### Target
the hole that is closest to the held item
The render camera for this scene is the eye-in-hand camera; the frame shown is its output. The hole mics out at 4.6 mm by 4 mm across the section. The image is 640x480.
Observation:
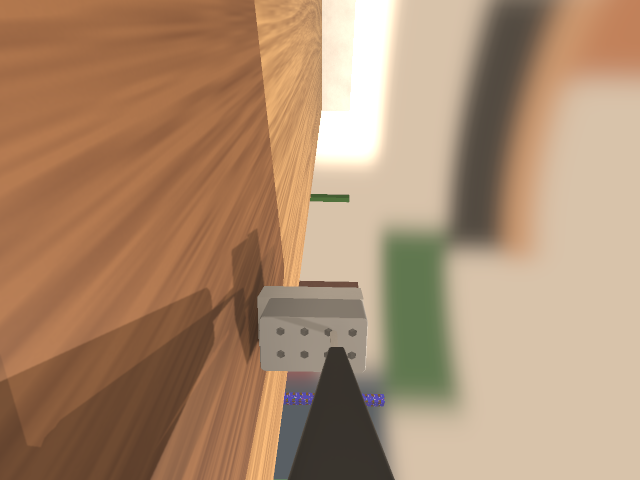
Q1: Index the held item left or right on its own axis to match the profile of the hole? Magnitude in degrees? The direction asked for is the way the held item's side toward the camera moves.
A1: Hard to tell from this view: somewhere between 26.0° left and 6.0° right. A closer look or another angle would help.
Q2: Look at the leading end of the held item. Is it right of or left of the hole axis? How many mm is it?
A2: 2.4 mm right
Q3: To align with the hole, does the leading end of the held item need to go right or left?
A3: Left
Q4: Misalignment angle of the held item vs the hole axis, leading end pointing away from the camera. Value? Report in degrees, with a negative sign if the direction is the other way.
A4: -0.4
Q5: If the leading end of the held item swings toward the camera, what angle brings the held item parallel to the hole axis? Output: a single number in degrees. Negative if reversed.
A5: -0.4
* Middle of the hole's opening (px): [328, 332]
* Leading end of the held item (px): [333, 333]
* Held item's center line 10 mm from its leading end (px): [334, 345]
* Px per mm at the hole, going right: 2.1
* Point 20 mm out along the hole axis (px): [328, 358]
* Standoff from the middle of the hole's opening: 1.2 mm
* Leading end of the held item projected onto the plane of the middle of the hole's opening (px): [333, 332]
